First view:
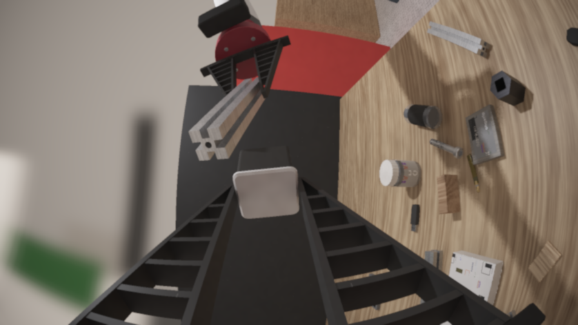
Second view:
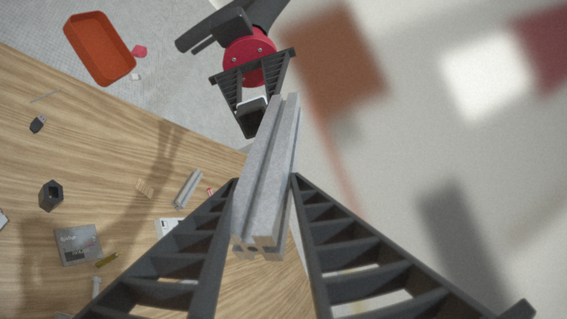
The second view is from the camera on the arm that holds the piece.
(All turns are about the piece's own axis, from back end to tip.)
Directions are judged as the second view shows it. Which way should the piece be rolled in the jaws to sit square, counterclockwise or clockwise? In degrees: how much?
9 degrees clockwise
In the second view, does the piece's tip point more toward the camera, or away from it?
Away
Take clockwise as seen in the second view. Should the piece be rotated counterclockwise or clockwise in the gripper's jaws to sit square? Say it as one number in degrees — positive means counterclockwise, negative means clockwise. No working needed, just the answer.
-9
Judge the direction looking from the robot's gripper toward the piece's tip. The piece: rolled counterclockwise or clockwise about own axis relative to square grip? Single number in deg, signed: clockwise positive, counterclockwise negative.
-9
